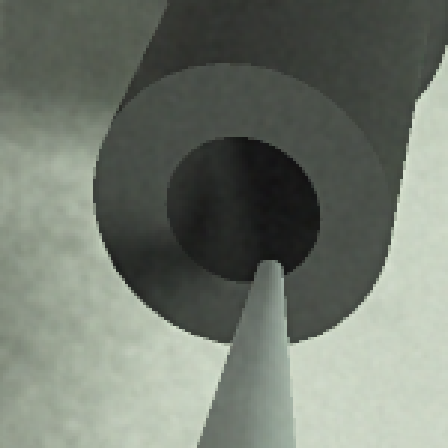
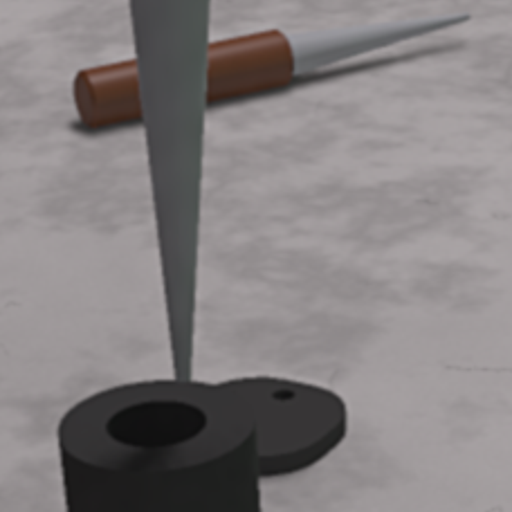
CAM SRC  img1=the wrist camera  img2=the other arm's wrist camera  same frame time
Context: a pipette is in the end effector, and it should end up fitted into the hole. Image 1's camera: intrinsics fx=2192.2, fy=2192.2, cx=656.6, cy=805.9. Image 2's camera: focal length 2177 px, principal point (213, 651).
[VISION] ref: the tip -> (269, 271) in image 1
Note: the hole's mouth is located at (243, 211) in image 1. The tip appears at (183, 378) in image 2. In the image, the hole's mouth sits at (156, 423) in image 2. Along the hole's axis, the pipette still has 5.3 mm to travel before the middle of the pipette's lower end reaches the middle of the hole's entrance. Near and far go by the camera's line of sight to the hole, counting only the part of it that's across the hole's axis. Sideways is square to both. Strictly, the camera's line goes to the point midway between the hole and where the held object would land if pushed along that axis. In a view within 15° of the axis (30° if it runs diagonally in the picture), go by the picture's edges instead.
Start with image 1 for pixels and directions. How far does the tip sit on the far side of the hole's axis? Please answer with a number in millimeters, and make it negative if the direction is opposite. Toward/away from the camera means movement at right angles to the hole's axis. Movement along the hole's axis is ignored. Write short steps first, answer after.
Image 1: tip at (269, 271), hole at (243, 211)
Image 2: tip at (183, 378), hole at (156, 423)
Let g be the gap along the axis, d the offset away from image 1's camera, and s the offset to the right in image 1
s ≈ 3.2 mm
In image 1 it looks 3.5 mm out along the axis: 0.41 g + 0.91 d - 0.02 s = 3.5
In image 2 it looks 4.9 mm out along the axis: 0.89 g - 0.39 d + 0.23 s = 4.9
Solving: g = 5.3 mm, d = 1.5 mm
Answer: +1.5
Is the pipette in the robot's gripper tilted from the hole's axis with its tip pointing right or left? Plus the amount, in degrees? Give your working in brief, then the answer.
Tip at (269, 271)
20 mm back along its center line: (254, 391)
If it were straight, that would be at (236, 391)
The difference has a component of 17.8 px right
At about 14.8 px/mm, that's 17.8 / 14.8 = 1.2 mm
Its back end leans asin(1.2 / 20) = 3° that way, so its tip points left
Answer: left, 3°
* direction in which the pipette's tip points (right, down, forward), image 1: [-0.09, -0.61, 0.79]
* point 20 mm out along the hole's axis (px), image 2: (142, 263)
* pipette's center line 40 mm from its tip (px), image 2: (170, 29)
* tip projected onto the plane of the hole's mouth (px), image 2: (186, 420)
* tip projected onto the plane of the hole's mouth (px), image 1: (277, 243)
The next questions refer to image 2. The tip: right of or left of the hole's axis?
right
